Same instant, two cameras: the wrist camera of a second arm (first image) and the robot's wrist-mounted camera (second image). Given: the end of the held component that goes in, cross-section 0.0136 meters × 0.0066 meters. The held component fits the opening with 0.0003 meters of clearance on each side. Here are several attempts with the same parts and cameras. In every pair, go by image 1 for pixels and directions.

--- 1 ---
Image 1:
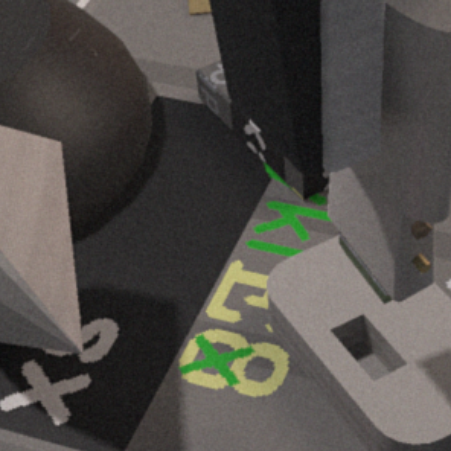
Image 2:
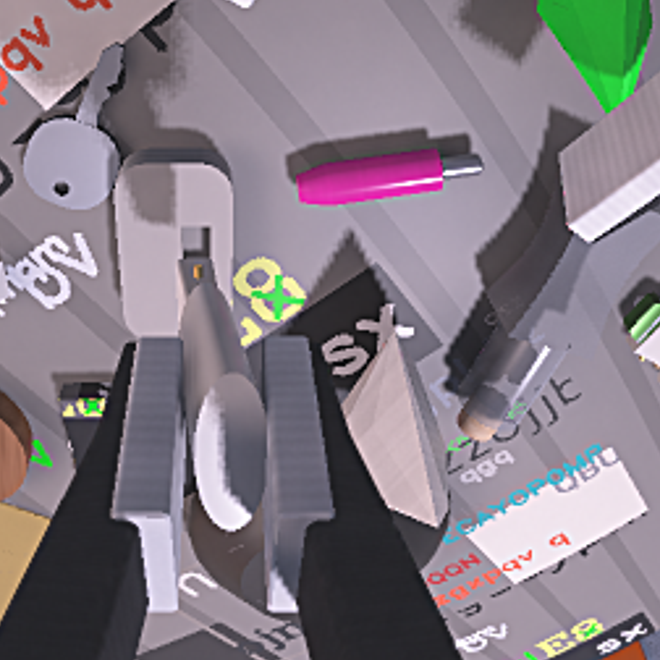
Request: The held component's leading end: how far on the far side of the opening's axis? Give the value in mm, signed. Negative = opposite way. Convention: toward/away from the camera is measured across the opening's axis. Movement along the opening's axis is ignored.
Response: -1.5
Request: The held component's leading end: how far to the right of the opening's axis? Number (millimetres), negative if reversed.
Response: 1.4
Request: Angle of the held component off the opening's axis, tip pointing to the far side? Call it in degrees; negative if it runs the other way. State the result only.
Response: 12
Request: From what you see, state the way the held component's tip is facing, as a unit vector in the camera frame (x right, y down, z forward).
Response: [0.05, 0.40, 0.91]
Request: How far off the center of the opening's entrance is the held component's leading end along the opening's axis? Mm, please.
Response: 20.0 mm

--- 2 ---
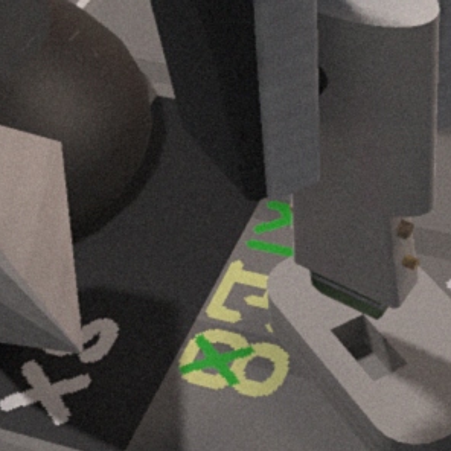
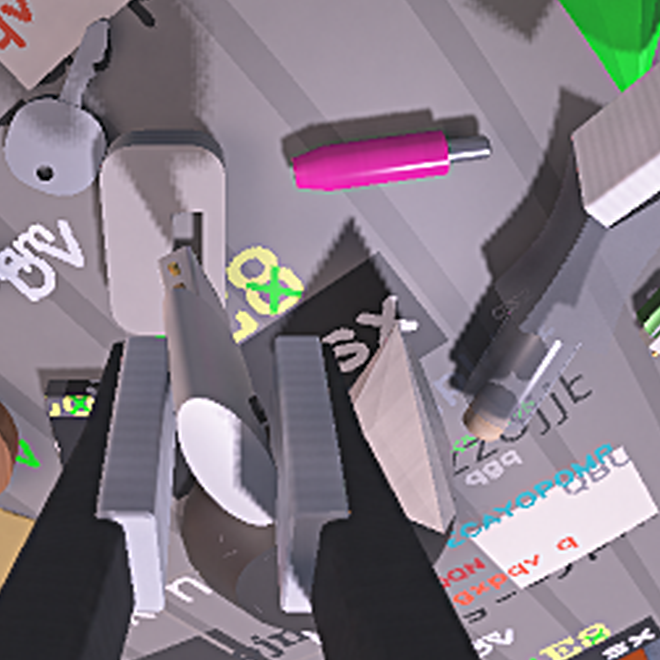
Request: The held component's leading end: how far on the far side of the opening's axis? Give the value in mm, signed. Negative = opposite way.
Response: 1.0
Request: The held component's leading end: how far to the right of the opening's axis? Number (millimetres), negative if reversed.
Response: -2.1
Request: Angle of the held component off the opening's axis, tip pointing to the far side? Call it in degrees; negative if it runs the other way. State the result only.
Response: 9
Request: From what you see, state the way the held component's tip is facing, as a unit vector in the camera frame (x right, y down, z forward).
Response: [0.10, 0.46, 0.88]
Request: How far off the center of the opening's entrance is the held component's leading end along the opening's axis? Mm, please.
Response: 12.0 mm

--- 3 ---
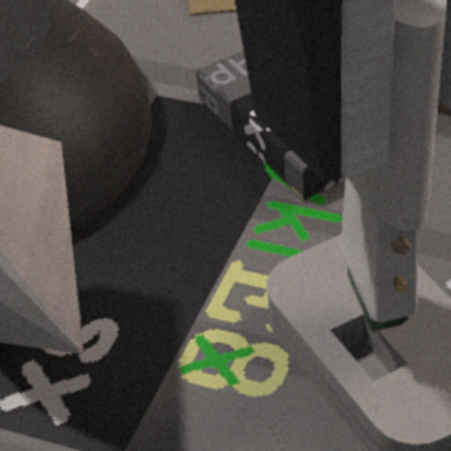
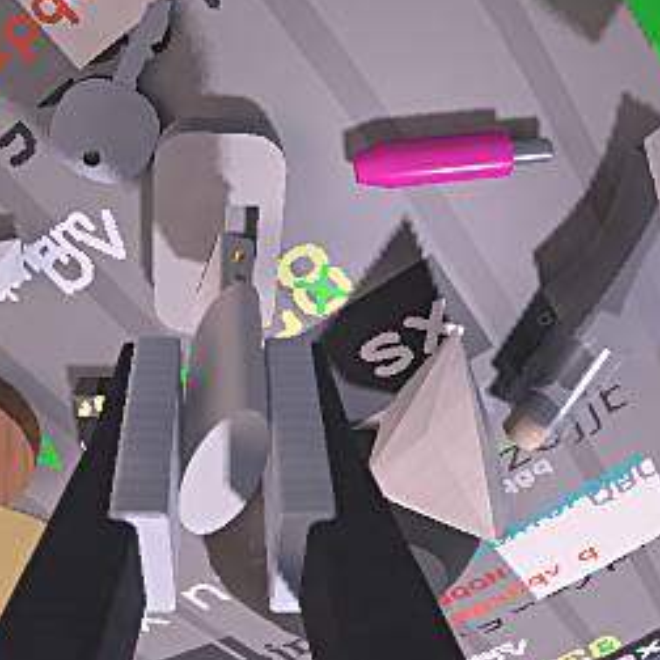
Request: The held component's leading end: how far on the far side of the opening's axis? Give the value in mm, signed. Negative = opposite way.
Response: 5.1
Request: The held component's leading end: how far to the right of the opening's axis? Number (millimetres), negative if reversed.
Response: 1.2
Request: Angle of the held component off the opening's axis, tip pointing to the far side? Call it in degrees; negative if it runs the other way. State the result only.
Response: 0
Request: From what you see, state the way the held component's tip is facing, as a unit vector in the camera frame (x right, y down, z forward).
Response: [0.03, 0.59, 0.81]
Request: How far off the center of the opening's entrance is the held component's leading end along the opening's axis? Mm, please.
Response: 5.0 mm
